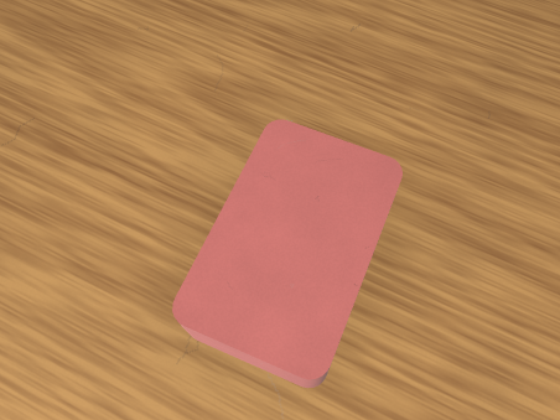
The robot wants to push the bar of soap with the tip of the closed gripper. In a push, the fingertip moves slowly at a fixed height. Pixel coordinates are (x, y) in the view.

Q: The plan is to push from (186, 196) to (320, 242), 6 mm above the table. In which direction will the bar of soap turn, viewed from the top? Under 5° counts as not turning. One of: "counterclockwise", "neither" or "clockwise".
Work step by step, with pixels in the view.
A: In the view, it goes mostly right.
The center of mass is at (294, 247). Projected to the push's height, it's at (294, 253).
The push's line passes above the center of mass.
Pushing right, above the center of mass, turns it clockwise.
Answer: clockwise
